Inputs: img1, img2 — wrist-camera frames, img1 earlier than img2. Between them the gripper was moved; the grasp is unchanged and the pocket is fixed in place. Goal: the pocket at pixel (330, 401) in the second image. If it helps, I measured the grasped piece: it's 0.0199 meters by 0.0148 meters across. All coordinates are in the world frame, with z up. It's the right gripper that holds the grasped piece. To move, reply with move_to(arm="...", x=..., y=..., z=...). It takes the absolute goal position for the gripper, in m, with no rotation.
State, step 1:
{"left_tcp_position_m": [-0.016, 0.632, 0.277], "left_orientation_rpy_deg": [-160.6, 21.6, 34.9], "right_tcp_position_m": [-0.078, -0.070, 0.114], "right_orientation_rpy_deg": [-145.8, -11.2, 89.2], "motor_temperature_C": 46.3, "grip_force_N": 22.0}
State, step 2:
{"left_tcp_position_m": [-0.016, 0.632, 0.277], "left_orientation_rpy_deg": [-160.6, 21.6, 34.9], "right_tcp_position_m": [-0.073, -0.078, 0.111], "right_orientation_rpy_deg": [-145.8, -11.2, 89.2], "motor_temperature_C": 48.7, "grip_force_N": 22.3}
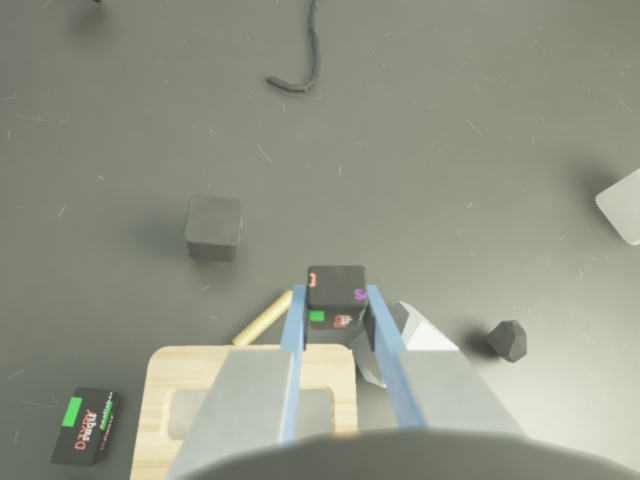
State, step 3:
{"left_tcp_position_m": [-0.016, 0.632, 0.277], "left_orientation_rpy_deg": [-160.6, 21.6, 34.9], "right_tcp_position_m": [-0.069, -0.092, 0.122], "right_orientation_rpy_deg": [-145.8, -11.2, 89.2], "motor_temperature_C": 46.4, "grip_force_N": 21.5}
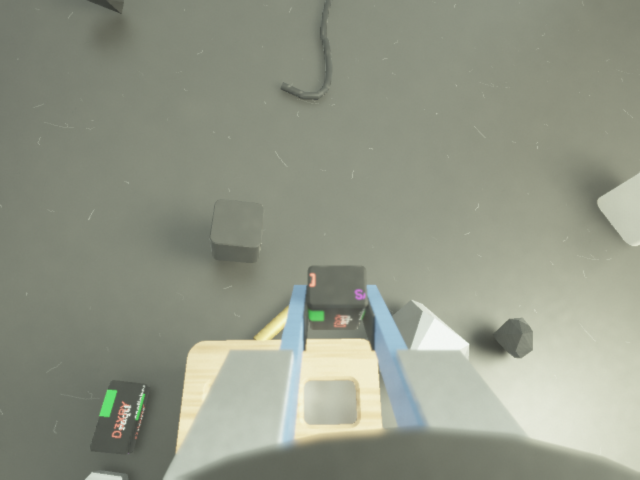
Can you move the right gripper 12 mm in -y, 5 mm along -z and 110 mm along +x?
move_to(arm="right", x=0.041, y=-0.104, z=0.117)
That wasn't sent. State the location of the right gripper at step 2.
[-0.073, -0.078, 0.111]
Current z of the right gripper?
0.122 m
